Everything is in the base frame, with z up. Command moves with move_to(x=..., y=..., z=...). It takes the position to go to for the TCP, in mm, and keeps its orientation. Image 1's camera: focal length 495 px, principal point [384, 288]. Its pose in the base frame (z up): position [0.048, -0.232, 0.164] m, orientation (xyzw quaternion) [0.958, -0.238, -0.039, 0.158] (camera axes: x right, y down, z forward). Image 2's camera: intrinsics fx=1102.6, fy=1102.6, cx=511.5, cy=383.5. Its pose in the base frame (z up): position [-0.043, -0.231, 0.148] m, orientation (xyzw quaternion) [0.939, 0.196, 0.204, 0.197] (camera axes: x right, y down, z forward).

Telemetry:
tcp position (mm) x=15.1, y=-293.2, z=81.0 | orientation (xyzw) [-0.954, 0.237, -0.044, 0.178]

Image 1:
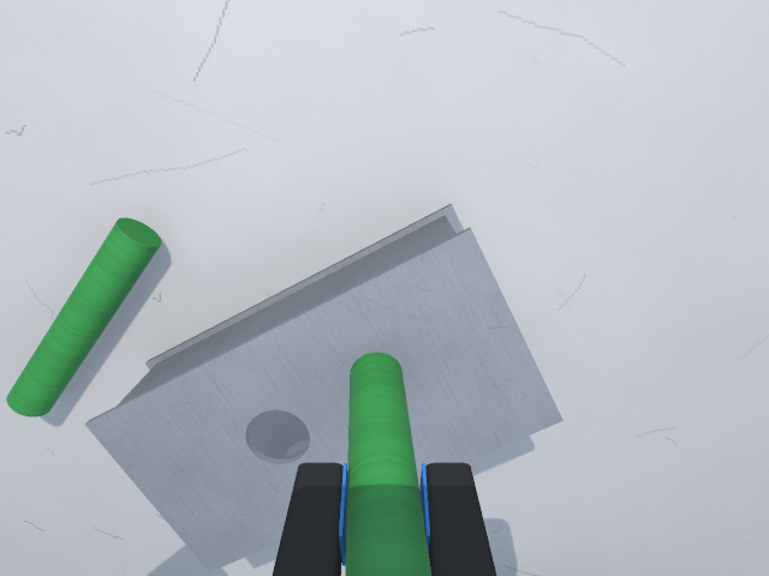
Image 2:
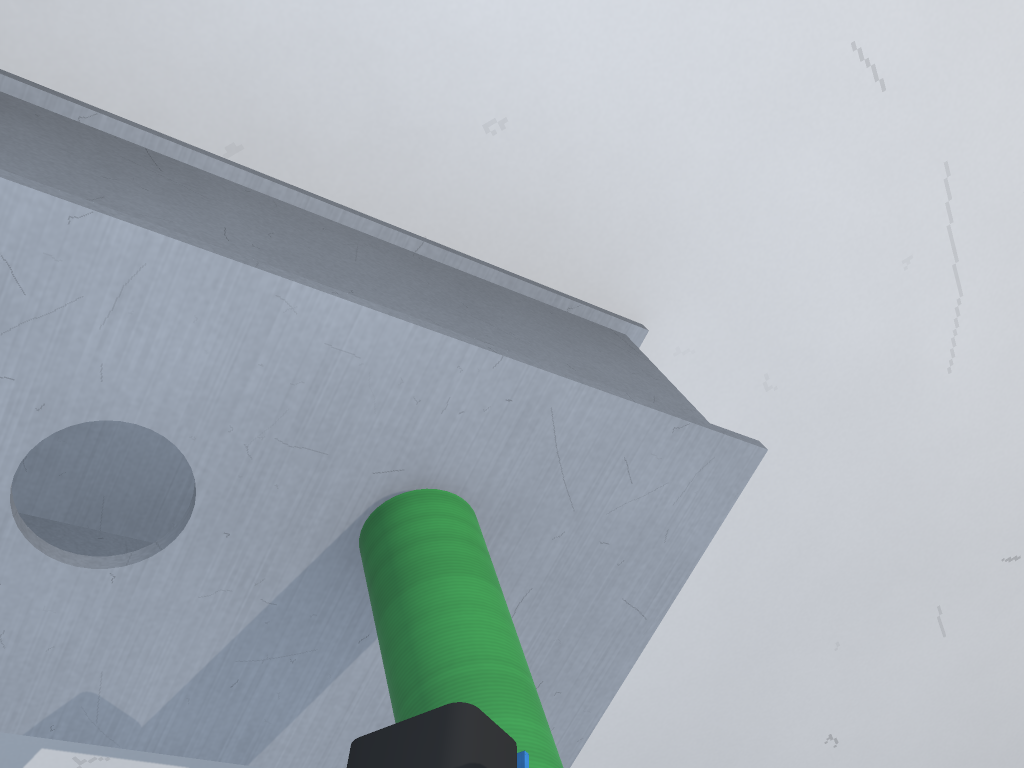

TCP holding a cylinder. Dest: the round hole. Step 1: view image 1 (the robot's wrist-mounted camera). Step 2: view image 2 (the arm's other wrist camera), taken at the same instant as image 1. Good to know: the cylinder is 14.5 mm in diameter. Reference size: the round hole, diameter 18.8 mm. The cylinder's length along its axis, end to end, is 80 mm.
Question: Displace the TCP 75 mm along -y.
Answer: move_to(x=15.1, y=-368.2, z=81.0)
